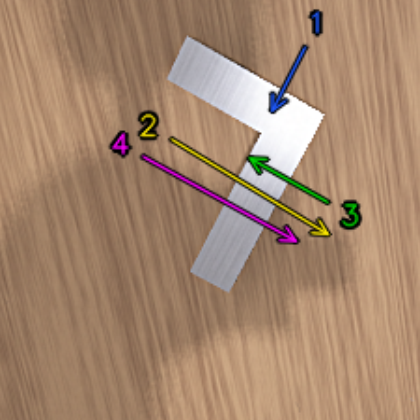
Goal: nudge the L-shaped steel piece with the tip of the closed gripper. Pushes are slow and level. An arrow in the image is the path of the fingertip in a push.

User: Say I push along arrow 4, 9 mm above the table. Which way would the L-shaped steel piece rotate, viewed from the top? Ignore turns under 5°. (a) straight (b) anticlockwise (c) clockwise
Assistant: b
